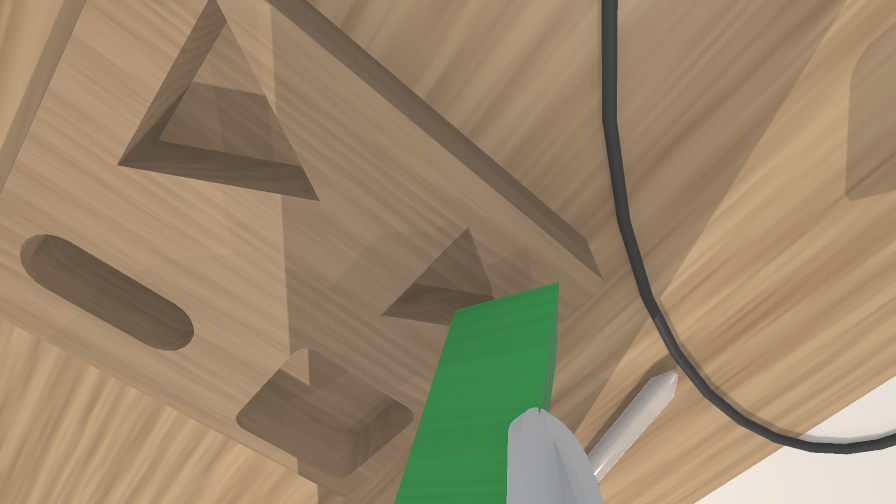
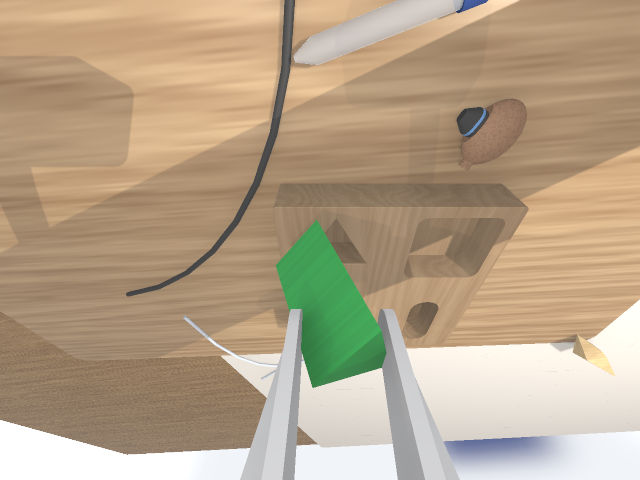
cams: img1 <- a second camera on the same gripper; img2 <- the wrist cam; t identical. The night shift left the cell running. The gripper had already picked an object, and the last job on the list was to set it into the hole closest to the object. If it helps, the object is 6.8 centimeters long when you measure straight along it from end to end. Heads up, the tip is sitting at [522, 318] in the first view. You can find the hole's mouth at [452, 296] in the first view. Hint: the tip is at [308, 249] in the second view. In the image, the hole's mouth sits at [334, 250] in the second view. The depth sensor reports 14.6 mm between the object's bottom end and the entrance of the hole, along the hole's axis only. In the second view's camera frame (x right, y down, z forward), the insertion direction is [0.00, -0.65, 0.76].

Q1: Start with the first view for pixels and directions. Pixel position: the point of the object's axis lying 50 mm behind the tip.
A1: [489, 485]

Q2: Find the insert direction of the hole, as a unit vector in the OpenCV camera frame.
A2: [0.03, -0.50, 0.87]

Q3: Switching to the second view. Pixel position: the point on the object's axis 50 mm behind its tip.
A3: [343, 323]

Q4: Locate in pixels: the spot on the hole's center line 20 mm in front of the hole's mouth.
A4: [335, 273]

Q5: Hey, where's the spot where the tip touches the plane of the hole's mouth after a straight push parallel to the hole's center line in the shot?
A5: [310, 233]

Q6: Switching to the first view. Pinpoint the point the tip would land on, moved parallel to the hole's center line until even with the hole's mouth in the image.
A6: [518, 291]

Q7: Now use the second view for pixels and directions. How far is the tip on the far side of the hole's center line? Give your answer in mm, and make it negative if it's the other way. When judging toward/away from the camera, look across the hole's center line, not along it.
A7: -14.2

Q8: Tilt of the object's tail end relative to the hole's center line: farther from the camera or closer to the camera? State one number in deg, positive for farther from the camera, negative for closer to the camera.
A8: -1

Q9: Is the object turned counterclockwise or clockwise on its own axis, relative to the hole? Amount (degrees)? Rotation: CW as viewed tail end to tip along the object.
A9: Clockwise, 15 degrees

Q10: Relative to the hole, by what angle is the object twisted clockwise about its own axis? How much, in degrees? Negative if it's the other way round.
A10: 15

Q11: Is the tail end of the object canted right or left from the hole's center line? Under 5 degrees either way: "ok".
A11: Right

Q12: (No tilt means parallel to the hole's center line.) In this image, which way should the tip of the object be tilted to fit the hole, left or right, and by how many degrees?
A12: Right, 20 degrees
